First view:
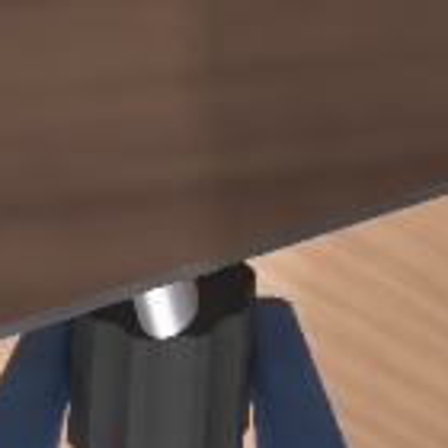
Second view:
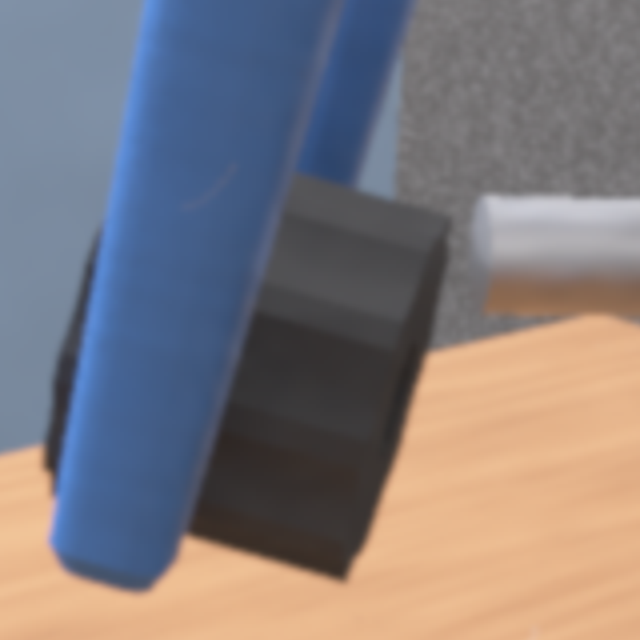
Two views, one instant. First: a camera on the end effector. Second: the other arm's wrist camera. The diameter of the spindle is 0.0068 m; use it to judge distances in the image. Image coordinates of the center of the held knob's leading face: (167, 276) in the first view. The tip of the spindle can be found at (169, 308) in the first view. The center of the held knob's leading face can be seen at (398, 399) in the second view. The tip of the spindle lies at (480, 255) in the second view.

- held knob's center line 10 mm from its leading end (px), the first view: (162, 360)
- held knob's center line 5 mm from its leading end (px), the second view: (317, 375)
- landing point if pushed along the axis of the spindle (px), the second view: (467, 400)
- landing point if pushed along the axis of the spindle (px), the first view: (159, 248)
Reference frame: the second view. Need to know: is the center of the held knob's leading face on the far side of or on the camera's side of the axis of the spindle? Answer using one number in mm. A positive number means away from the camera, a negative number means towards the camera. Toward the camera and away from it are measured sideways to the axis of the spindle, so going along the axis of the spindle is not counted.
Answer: 3.5
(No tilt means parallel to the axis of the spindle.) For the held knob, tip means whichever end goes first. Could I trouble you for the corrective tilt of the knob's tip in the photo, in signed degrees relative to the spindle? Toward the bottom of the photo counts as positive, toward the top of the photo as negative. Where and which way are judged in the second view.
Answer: -15°
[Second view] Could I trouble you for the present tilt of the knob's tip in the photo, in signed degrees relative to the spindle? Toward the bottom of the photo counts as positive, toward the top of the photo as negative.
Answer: +15°
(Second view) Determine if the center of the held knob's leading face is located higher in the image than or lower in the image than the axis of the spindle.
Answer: lower
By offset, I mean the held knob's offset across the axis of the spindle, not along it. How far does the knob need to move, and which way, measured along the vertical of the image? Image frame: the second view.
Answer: 8.5 mm toward the top
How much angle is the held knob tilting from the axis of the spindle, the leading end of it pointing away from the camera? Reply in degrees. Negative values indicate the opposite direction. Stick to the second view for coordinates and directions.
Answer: -15
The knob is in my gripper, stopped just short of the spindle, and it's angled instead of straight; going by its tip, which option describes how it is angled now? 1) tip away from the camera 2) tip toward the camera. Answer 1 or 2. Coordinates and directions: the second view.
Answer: 2
